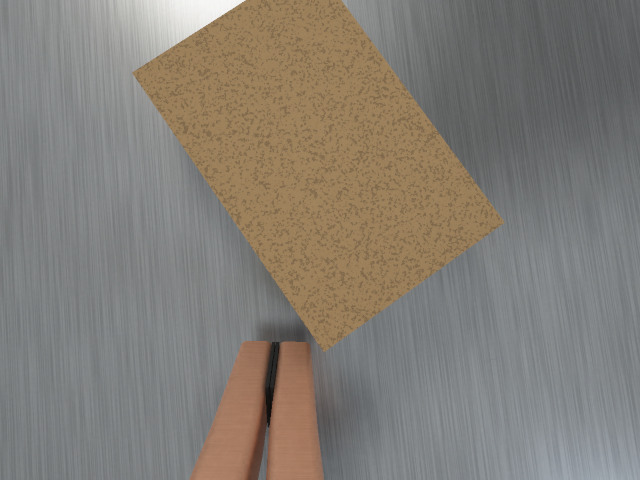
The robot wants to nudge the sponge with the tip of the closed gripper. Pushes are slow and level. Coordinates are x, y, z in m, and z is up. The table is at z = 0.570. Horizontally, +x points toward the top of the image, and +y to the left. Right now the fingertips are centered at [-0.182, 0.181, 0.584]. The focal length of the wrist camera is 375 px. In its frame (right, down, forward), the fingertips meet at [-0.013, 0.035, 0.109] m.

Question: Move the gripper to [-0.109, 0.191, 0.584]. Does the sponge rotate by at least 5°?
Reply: Yes.

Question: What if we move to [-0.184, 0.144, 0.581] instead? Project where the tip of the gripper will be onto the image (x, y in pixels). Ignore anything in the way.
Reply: [400, 364]

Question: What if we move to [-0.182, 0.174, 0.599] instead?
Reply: [300, 375]

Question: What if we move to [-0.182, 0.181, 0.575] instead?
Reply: [279, 353]

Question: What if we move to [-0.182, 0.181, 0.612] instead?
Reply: [264, 392]
